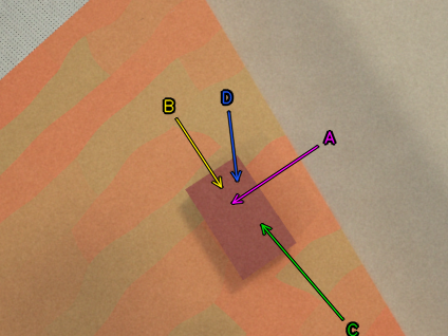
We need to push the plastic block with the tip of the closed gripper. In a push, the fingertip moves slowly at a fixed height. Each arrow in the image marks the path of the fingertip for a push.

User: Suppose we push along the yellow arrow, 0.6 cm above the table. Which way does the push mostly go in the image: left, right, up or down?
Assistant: down

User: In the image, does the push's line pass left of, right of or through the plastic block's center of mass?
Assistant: Through it

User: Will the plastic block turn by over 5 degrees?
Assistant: No.
